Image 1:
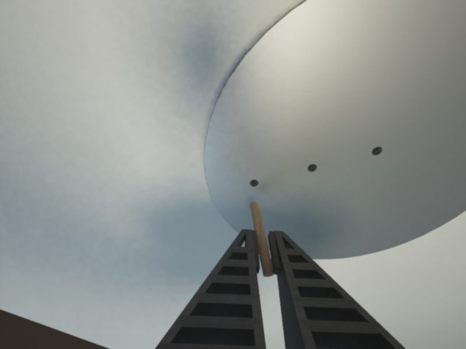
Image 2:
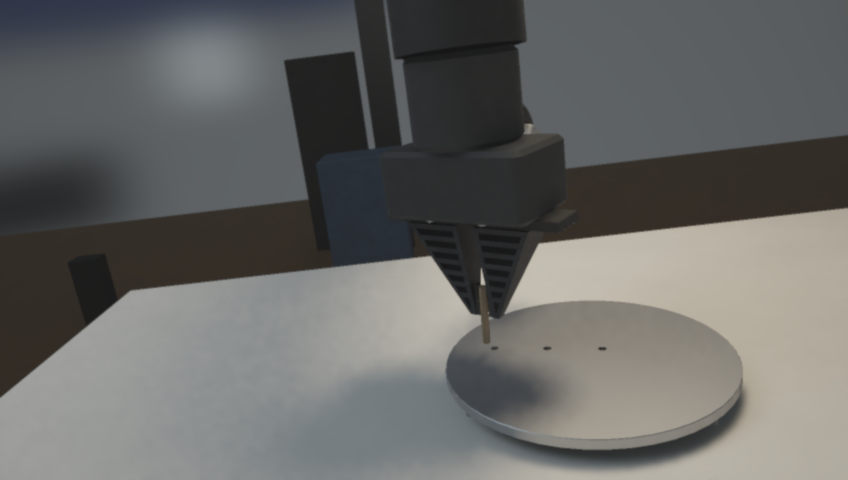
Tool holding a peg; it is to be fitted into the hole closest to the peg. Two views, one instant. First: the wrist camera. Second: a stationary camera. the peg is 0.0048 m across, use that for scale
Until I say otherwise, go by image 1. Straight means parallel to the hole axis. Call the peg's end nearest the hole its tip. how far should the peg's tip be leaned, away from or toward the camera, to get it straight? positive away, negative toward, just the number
+7°
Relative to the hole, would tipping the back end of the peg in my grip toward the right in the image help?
No
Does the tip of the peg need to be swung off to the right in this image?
Yes.
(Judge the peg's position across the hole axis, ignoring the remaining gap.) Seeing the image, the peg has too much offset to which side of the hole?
The left
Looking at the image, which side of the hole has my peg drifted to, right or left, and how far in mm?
Left, 1.5 mm
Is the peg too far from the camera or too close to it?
Too far from the camera, by 8.4 mm.
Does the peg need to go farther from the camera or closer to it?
Closer to the camera, by 8.4 mm.
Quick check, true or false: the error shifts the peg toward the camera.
False
